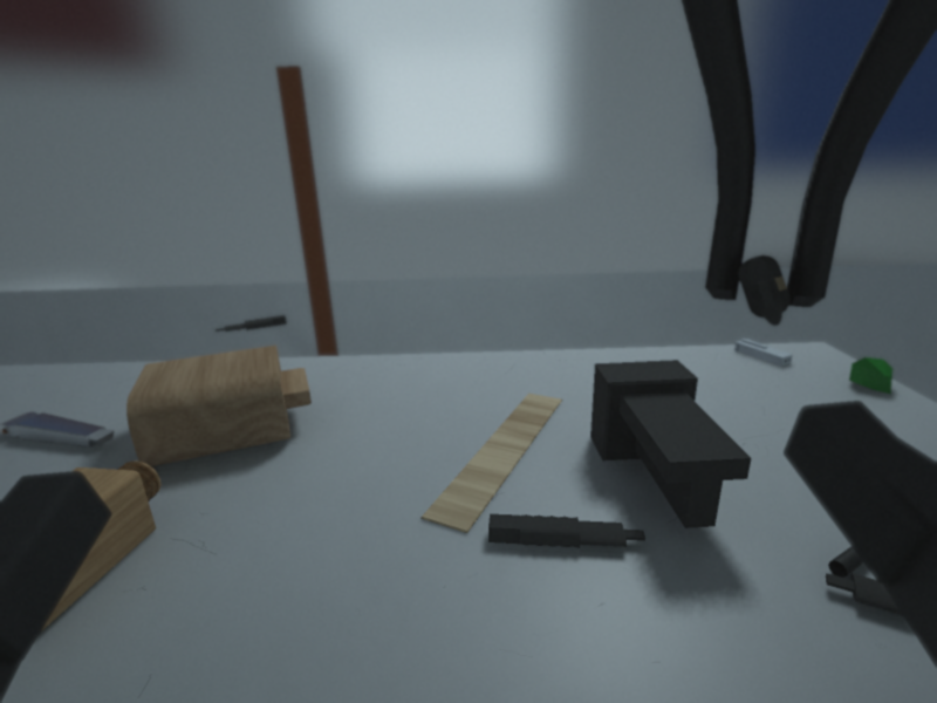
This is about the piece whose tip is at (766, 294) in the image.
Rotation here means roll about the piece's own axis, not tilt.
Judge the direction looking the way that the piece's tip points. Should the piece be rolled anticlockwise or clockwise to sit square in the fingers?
anticlockwise
